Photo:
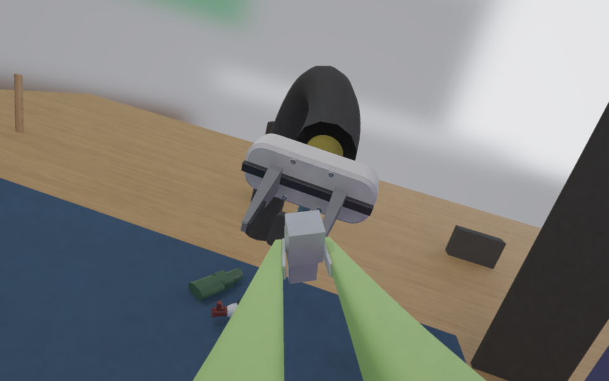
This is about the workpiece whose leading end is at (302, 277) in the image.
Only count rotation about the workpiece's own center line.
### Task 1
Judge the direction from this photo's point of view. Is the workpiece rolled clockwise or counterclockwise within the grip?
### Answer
counterclockwise

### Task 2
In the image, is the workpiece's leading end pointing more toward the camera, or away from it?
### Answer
away

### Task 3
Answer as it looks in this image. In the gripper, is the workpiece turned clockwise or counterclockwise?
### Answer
counterclockwise
